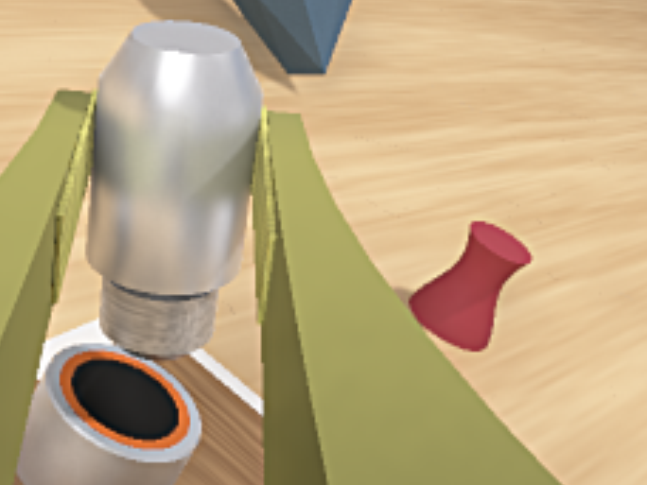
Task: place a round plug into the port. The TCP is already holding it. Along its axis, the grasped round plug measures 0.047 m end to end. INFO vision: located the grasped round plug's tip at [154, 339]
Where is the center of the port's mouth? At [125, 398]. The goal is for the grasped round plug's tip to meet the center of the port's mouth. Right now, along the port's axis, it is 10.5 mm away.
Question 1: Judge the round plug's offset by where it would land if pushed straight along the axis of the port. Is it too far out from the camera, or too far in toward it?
Too far out from the camera, 1.9 mm.

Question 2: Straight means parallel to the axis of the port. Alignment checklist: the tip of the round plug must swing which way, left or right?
left

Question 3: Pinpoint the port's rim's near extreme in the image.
[108, 429]

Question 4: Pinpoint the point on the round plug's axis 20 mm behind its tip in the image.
[167, 219]

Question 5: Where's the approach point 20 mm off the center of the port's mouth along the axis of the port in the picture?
[179, 297]

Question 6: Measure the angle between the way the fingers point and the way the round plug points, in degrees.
90

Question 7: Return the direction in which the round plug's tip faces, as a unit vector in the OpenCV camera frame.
[-0.10, 0.91, 0.40]

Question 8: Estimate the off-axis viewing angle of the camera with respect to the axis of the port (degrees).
55

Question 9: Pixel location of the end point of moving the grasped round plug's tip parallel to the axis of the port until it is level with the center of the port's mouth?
[127, 390]

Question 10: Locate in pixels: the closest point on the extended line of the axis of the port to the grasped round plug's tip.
[153, 346]
